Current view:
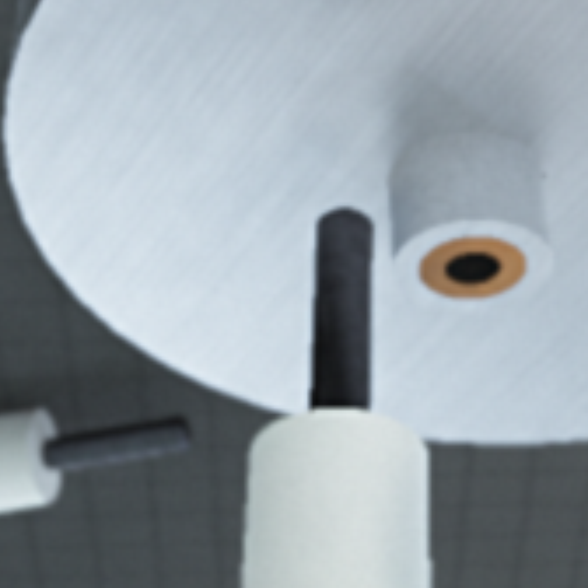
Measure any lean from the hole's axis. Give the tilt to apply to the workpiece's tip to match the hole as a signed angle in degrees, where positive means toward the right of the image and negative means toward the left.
-3°

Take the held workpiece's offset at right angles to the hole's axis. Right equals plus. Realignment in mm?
9 mm

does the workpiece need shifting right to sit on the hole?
yes

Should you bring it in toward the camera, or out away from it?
Out away from it

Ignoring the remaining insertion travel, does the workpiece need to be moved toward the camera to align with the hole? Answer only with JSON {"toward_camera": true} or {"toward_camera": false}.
{"toward_camera": false}
